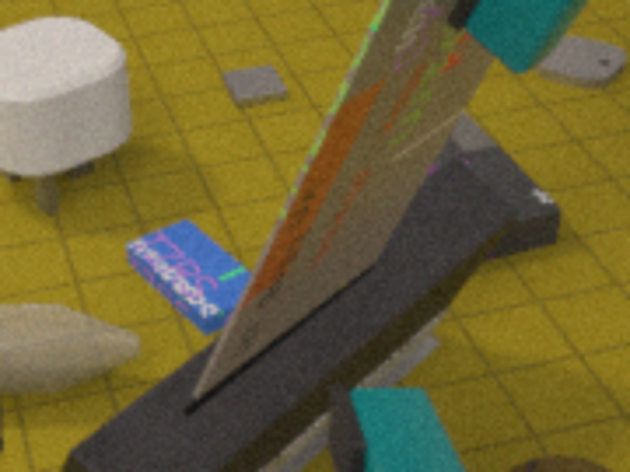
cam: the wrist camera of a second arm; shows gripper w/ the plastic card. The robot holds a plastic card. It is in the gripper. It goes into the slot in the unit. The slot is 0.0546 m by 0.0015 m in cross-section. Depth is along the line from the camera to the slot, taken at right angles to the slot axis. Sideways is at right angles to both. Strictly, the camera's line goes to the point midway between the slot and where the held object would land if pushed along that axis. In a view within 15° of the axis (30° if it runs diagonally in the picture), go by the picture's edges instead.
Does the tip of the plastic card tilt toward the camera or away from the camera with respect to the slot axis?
Toward

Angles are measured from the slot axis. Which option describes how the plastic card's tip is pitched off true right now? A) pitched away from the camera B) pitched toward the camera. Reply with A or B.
B

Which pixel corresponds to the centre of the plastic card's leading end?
(290, 324)

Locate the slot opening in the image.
(284, 335)

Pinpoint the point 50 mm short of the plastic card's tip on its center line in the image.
(400, 121)

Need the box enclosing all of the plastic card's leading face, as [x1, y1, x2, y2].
[197, 262, 370, 395]

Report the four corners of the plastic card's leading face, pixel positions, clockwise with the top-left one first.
(197, 391), (367, 262), (370, 265), (201, 395)

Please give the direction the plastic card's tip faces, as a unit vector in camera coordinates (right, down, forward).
[-0.28, 0.58, 0.76]

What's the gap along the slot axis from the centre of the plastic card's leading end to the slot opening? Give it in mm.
3.8 mm

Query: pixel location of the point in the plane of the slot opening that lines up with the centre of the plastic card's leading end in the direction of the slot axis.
(283, 335)
